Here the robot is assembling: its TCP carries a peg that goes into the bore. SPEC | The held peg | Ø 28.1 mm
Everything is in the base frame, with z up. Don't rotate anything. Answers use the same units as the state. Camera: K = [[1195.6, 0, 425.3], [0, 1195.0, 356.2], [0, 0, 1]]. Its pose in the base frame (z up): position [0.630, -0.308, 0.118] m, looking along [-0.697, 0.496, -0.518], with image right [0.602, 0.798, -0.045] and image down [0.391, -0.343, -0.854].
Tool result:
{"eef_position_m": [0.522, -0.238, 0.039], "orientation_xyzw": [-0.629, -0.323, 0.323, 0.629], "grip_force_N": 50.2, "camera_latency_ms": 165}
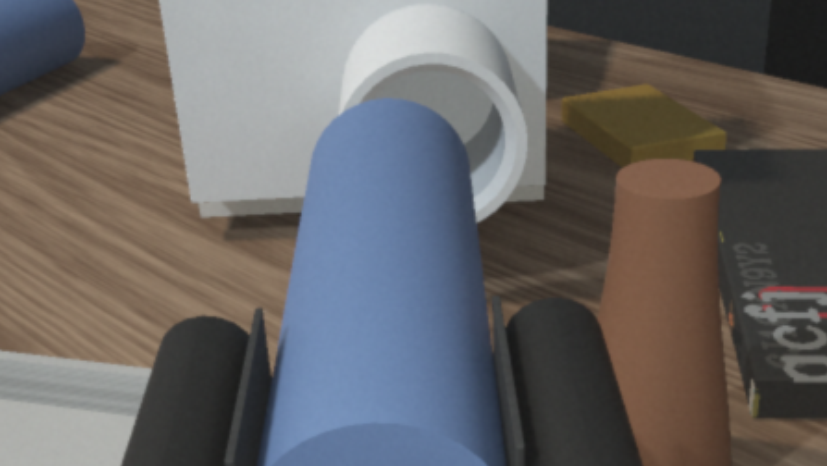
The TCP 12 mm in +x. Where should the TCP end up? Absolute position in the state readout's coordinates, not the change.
[0.534, -0.238, 0.039]

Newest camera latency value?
165 ms
